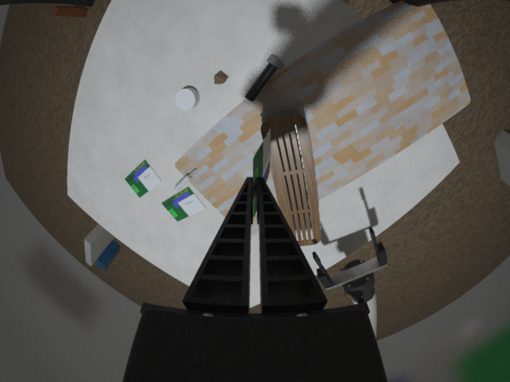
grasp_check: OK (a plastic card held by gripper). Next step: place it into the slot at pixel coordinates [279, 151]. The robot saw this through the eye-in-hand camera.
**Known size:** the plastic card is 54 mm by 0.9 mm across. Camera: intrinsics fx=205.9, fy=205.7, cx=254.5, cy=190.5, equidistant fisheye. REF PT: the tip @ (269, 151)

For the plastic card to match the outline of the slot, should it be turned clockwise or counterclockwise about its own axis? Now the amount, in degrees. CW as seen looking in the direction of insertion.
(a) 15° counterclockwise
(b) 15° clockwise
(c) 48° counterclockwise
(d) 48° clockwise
a

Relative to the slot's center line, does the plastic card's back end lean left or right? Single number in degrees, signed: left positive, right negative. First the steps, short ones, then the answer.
Tip at (269, 151)
50 mm back along its center line: (261, 170)
If it were straight, that would be at (265, 171)
The difference has a component of 3.7 px left
At about 1.09 px/mm, that's 3.7 / 1.09 = 3.4 mm
Its back end leans asin(3.4 / 50) = 4° that way, so its tip points right
So: 4

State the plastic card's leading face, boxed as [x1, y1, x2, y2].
[268, 130, 270, 172]

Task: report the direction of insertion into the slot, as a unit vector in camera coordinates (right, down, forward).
[0.14, -0.52, 0.84]

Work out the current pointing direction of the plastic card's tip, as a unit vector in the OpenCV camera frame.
[0.21, -0.52, 0.83]

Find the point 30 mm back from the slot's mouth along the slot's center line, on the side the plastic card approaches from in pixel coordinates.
(278, 161)

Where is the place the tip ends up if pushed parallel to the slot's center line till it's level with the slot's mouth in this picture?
(270, 149)
